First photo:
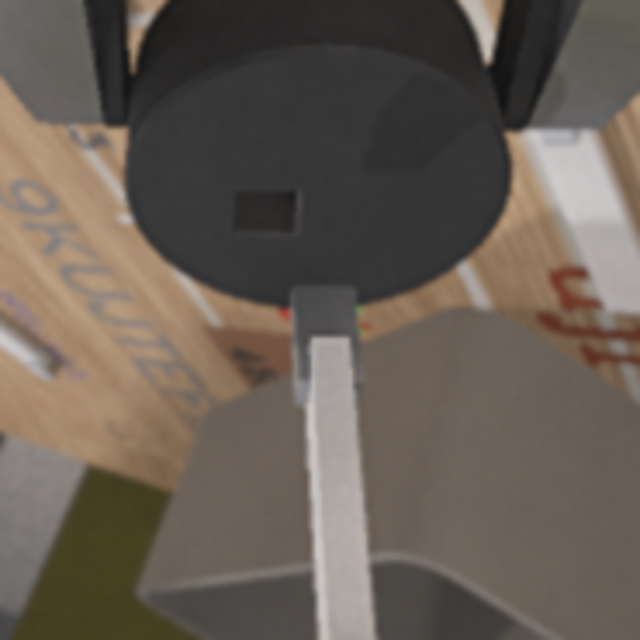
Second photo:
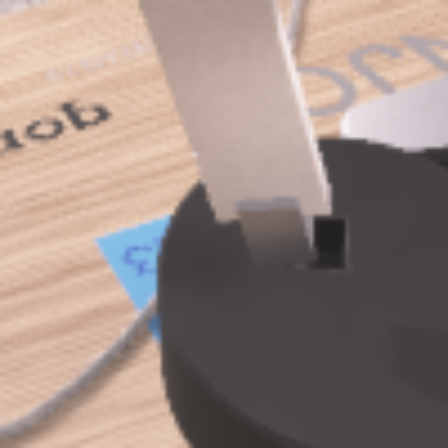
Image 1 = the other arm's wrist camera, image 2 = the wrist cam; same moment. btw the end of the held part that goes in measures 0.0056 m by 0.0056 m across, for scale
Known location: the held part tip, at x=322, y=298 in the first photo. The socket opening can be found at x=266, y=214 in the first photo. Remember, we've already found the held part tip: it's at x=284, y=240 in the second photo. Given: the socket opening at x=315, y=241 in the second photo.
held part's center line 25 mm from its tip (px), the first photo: x=342, y=590
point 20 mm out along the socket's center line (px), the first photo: x=273, y=396
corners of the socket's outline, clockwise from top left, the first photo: x=235, y=192, x=298, y=193, x=295, y=234, x=235, y=233
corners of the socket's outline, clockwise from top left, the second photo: x=283, y=215, x=344, y=218, x=347, y=268, x=285, y=264
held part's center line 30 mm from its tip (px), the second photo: x=218, y=34
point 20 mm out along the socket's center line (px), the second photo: x=323, y=115
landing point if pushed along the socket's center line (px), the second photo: x=282, y=283
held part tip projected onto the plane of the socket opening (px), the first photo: x=317, y=237
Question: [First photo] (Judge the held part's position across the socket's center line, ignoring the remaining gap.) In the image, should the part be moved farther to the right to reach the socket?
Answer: No
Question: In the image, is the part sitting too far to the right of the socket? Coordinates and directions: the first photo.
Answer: Yes
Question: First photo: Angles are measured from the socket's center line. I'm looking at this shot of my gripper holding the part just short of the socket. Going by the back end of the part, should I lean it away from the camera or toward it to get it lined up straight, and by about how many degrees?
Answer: Toward the camera, 11°
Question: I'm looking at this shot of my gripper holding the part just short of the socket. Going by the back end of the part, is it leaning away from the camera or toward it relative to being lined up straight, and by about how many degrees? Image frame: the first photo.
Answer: Away from the camera, 11°
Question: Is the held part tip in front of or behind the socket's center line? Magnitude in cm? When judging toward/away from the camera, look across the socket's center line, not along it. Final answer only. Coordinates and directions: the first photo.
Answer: behind, 0.4 cm
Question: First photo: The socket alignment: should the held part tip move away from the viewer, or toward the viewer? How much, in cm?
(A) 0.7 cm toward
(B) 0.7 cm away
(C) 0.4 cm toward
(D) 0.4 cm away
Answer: C
